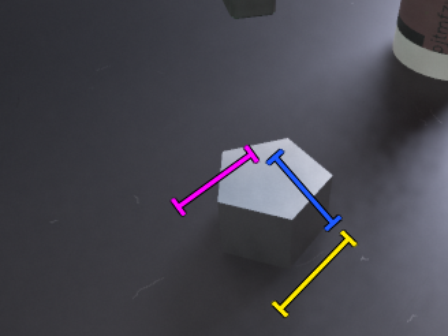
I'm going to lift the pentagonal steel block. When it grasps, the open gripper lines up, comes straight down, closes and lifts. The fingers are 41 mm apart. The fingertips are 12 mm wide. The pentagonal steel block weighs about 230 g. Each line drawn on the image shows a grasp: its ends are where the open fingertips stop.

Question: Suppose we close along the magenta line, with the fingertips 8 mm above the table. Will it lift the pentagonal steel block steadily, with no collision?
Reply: No
